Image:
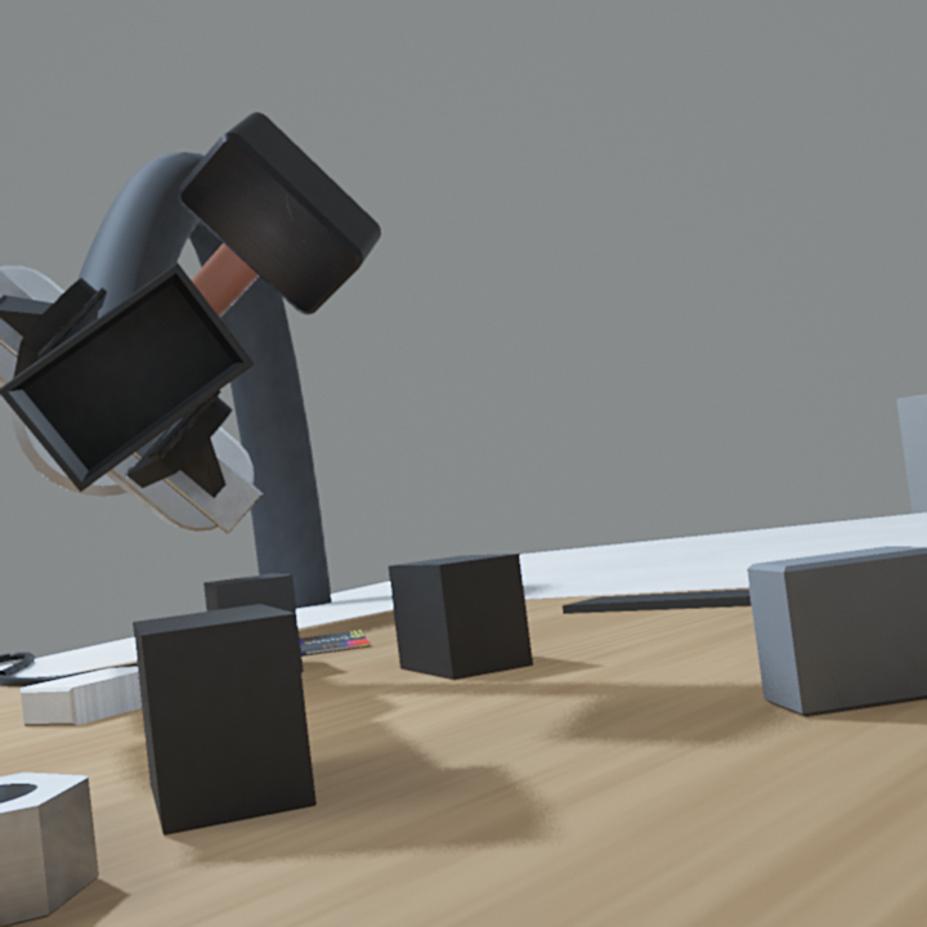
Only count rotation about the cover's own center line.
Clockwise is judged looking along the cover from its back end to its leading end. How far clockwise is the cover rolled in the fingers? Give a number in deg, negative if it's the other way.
-11
